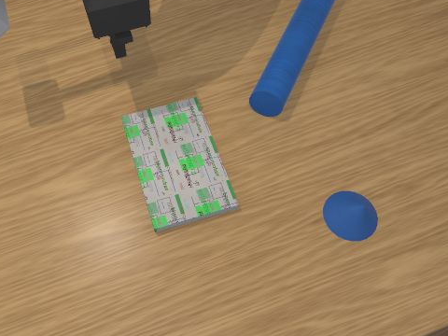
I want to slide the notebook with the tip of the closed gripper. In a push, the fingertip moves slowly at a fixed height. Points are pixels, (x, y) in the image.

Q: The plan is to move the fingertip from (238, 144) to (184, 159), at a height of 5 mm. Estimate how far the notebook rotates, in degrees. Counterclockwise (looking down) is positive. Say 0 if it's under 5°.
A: 0

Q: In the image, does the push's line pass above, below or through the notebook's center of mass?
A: Through it

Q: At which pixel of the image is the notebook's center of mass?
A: (176, 160)

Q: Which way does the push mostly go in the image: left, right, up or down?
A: left
